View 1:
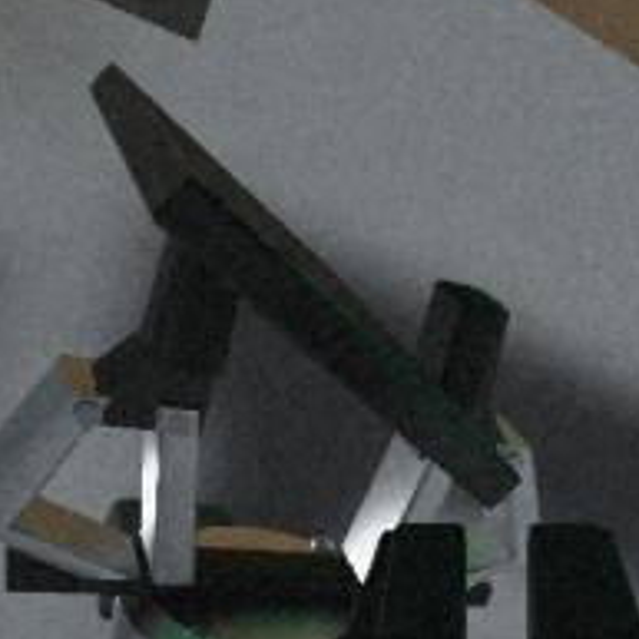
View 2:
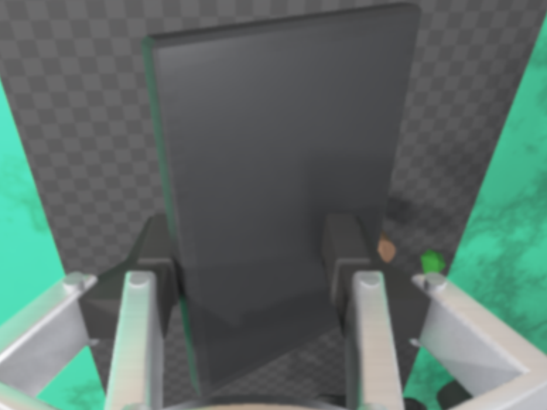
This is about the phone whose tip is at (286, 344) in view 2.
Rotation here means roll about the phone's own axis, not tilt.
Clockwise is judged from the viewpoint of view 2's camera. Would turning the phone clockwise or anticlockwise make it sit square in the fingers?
clockwise
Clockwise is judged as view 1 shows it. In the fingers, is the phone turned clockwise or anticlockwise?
clockwise
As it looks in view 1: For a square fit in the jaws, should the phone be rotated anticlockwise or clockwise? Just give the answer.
anticlockwise
